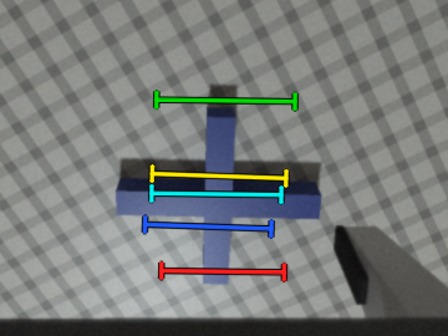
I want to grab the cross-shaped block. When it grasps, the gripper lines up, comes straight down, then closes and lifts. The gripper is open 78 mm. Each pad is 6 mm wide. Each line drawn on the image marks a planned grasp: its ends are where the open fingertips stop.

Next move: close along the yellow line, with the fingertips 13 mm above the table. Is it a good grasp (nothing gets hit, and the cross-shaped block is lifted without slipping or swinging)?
Yes.
